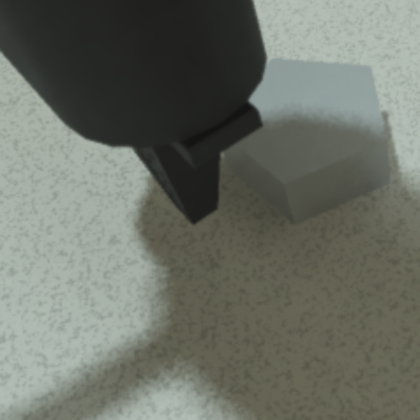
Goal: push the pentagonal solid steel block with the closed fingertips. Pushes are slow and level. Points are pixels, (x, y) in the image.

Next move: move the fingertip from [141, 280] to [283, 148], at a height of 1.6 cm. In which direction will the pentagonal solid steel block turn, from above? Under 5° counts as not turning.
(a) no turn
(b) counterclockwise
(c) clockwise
a
